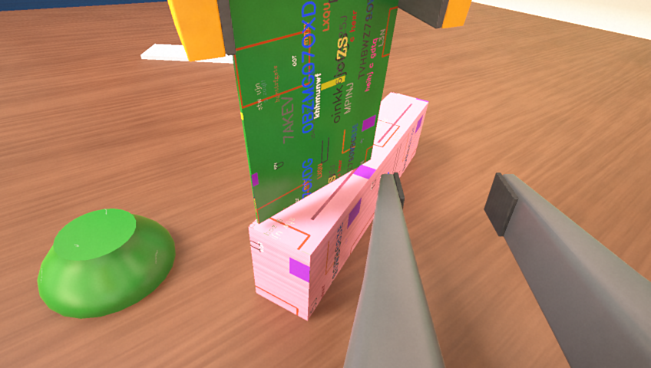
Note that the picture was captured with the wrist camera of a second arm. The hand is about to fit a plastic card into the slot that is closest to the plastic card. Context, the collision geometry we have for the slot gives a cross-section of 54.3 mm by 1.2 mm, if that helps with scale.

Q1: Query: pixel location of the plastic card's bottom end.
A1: (320,188)
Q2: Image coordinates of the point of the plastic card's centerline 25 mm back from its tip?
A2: (322,132)
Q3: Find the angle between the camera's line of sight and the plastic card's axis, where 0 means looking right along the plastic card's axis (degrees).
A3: 46
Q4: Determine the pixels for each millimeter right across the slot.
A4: 2.5
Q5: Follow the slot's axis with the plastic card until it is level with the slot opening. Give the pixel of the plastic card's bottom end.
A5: (319,196)
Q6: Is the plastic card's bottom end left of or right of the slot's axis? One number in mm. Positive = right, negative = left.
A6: -9.7
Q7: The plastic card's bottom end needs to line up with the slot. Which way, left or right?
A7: Right
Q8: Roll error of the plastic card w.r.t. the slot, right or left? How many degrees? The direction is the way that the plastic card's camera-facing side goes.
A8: 20 deg left
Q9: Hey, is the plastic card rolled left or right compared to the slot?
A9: Left
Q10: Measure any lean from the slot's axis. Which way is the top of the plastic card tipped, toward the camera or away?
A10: toward
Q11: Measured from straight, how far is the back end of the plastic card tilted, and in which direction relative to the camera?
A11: 6°, toward the camera
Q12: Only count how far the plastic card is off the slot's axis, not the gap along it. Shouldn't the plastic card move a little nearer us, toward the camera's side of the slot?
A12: No
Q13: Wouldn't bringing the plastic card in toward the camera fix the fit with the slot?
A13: No
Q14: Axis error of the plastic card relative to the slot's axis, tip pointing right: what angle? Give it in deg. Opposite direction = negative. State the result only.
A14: 0
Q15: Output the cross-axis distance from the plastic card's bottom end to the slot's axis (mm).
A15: 15.2
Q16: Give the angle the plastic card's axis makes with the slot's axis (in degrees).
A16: 6
